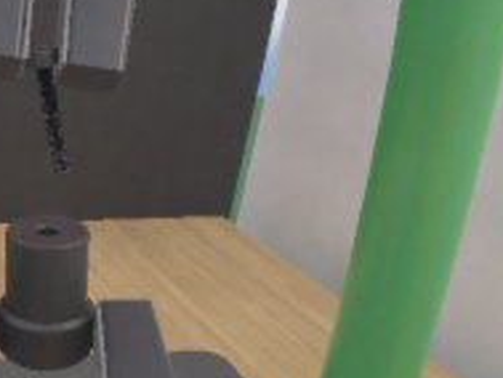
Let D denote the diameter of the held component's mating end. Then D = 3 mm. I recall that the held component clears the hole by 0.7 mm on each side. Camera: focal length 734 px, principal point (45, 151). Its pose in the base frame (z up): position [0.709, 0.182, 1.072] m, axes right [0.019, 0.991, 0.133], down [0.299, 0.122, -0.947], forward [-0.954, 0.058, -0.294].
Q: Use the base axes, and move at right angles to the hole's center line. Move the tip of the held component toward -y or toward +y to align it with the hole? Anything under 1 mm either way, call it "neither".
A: -y

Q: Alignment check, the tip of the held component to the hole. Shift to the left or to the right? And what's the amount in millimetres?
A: Left, 1.8 mm

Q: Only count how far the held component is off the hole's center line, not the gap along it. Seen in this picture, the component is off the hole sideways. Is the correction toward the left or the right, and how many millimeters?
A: Toward the left, 1.8 mm

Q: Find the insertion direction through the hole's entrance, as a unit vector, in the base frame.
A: [0.01, 0.11, -0.99]

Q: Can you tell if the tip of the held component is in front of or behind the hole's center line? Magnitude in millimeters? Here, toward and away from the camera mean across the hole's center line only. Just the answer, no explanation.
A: In front, 0.6 mm

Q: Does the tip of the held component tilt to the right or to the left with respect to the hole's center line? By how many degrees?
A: Right, 10°

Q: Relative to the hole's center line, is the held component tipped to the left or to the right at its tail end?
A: Left

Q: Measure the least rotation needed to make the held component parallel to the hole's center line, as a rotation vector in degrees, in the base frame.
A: [-10, -1, 0]

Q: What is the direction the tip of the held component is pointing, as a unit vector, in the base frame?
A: [-0.01, 0.28, -0.96]
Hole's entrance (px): (48, 229)
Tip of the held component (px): (60, 171)
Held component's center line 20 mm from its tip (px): (42, 59)
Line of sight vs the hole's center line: 67°
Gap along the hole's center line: 11.2 mm
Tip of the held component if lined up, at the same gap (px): (49, 170)
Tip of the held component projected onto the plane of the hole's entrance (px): (58, 231)
